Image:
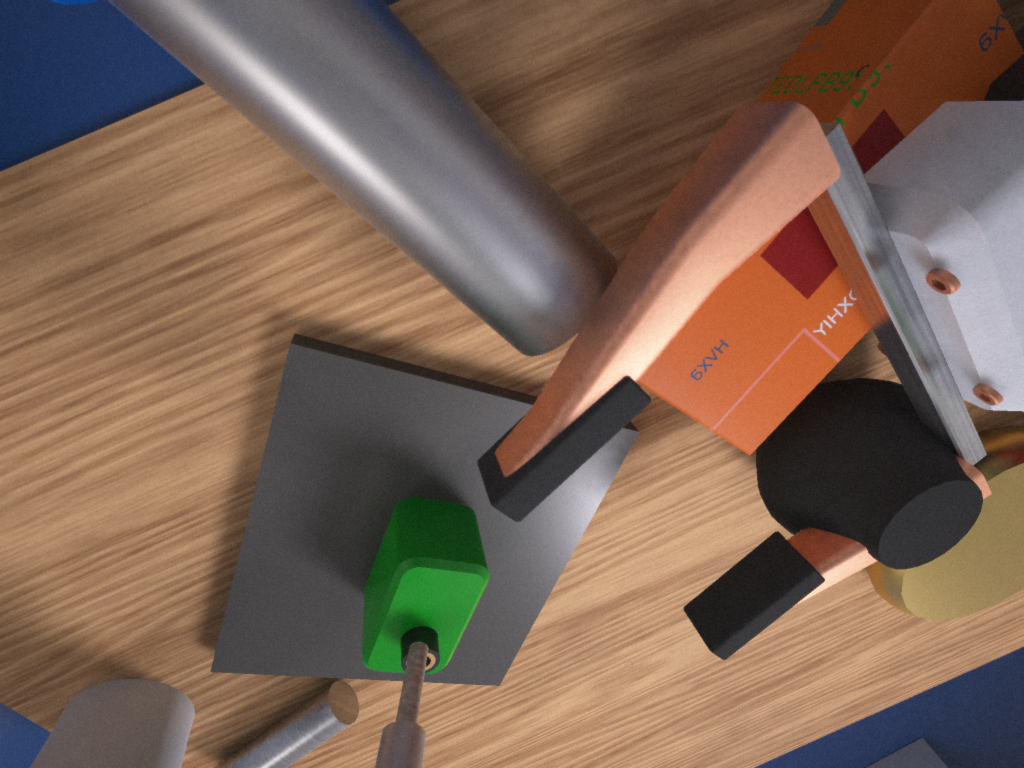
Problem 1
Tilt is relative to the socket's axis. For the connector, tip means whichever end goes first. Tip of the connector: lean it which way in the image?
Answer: Left
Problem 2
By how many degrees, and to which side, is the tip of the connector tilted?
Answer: 12° to the right
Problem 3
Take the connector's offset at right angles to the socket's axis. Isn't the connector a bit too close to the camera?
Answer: Yes
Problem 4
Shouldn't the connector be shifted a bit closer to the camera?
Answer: No
